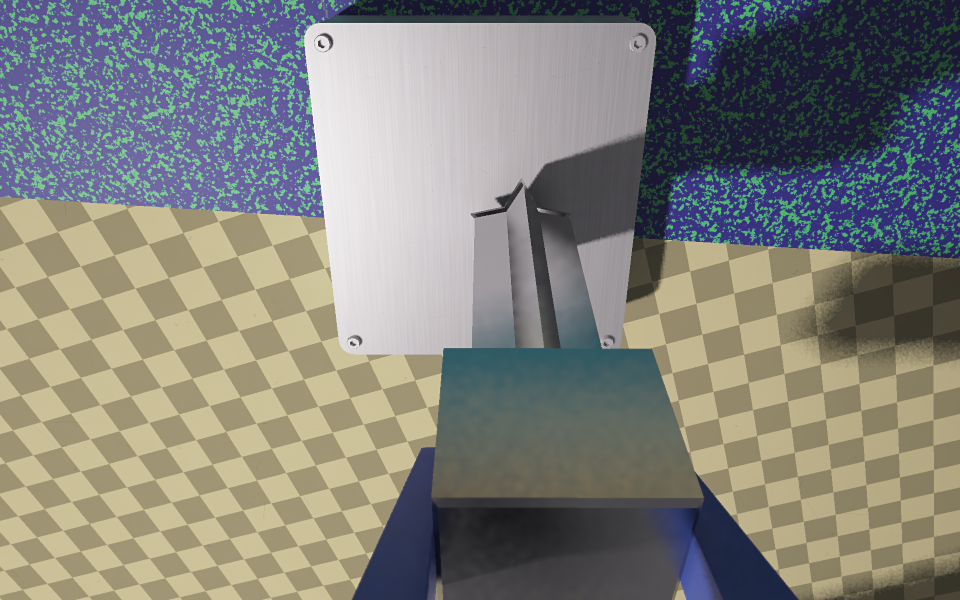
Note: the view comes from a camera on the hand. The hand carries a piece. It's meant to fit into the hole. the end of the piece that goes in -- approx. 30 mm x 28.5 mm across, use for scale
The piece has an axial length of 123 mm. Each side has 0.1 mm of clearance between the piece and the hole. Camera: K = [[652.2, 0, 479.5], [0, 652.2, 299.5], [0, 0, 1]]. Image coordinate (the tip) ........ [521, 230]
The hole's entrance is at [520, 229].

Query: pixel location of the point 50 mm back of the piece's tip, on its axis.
[531, 322]

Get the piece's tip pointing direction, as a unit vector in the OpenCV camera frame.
[0.00, -0.56, 0.83]

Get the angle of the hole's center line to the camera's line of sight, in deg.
21 degrees

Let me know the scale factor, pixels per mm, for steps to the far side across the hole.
2.8

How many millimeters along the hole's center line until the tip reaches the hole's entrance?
8.7 mm

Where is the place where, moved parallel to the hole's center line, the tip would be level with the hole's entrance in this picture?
[520, 221]

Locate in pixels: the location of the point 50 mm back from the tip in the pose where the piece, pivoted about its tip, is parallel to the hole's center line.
[532, 303]

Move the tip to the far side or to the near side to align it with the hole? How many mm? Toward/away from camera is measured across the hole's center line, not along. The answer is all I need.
Far side, 2.8 mm

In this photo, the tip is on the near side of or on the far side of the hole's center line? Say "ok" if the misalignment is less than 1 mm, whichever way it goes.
Near side

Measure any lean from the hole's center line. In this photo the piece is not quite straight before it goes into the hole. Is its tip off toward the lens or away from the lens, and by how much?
Toward the lens, 6°

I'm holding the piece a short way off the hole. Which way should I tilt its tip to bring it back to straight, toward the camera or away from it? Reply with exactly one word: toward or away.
away

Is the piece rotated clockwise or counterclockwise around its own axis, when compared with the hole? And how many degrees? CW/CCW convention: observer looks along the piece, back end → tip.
0 degrees

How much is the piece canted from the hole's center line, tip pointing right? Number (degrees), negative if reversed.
1

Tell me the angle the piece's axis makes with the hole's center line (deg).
6 degrees
